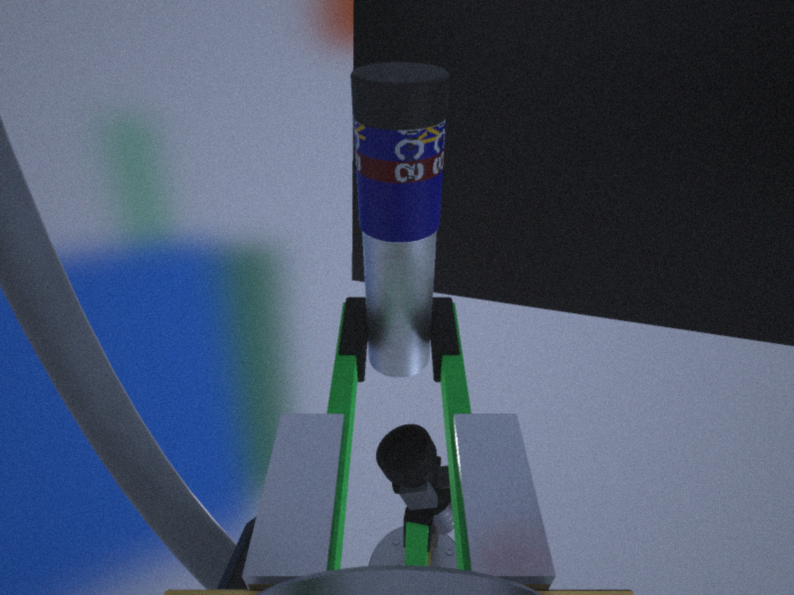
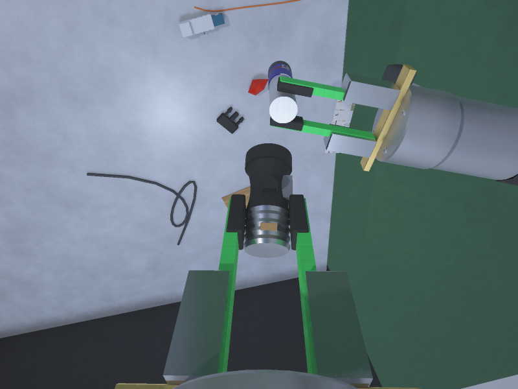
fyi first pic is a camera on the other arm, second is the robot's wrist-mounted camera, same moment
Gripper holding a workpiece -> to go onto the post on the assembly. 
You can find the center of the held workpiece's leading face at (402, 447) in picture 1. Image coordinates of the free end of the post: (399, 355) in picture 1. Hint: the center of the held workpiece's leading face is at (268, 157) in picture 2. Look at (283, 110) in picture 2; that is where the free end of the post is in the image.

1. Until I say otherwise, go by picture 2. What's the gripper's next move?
Swing the workpiece's back end 3 deg to the right and 22 deg nearer to the camera, pivoting on its leading end. Shift the workpiece 11.8 mm to the right and 1.1 mm further from the camera. Then push it straight on.
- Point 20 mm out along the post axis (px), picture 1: (398, 392)
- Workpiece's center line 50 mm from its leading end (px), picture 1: (437, 504)
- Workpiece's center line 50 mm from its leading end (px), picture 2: (266, 234)
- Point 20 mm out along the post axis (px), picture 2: (284, 121)
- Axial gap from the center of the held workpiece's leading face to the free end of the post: 72.1 mm
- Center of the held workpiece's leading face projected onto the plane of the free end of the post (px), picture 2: (268, 109)
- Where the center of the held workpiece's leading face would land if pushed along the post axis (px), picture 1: (403, 334)
